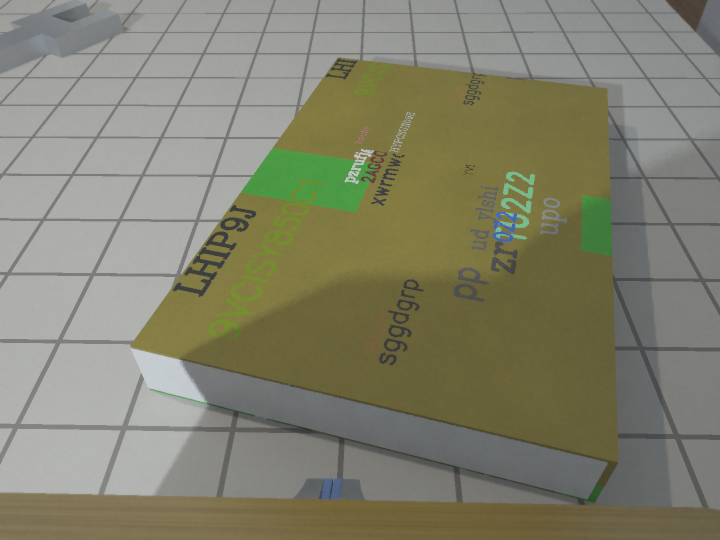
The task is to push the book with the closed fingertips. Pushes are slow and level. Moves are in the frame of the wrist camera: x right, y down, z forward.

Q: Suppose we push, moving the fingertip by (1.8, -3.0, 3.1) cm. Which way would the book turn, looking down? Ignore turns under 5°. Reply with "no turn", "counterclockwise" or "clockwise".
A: no turn

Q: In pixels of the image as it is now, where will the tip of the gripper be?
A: (396, 354)

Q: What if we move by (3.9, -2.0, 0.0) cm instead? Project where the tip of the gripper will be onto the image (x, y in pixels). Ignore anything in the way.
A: (490, 410)

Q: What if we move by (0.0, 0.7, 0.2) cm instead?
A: (333, 514)
